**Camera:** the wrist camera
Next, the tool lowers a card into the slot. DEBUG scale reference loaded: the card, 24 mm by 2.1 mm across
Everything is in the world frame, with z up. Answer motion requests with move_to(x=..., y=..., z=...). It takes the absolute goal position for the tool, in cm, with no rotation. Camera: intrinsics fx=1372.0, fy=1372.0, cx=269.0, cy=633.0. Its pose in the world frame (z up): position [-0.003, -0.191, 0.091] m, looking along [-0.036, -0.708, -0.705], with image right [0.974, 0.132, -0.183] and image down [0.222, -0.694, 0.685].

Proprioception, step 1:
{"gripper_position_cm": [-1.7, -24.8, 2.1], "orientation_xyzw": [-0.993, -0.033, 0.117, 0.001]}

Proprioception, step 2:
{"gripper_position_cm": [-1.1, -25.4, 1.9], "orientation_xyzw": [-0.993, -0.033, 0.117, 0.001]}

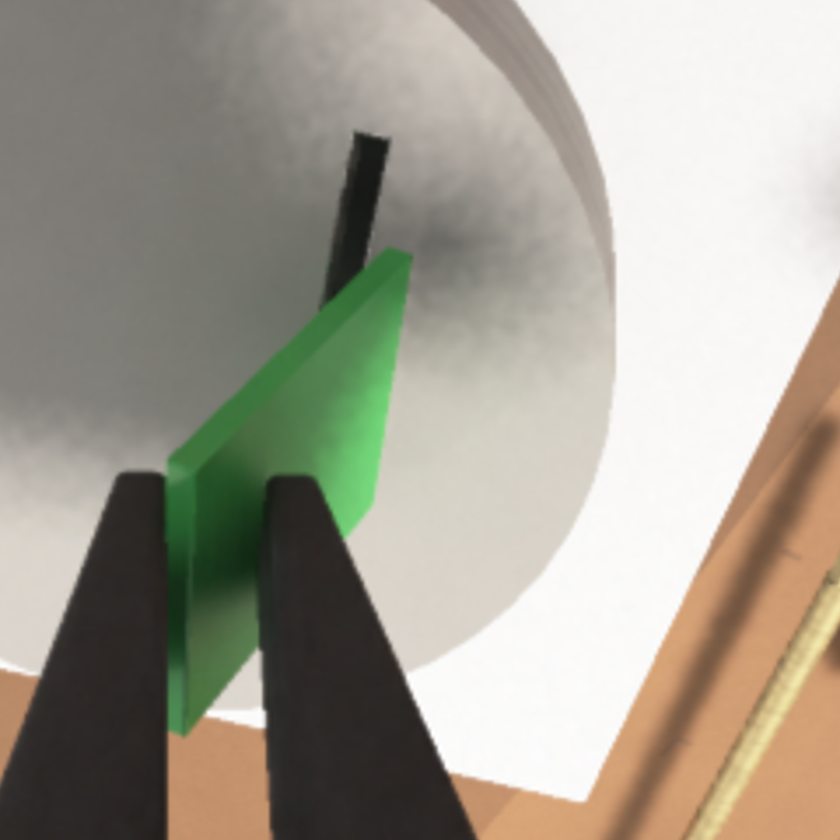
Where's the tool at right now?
[-1.1, -25.4, 1.9]

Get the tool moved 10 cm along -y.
move_to(x=-1.1, y=-35.4, z=1.9)

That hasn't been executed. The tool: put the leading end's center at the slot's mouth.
move_to(x=-1.6, y=-24.7, z=1.7)

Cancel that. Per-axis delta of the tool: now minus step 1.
[0.6, -0.6, -0.2]
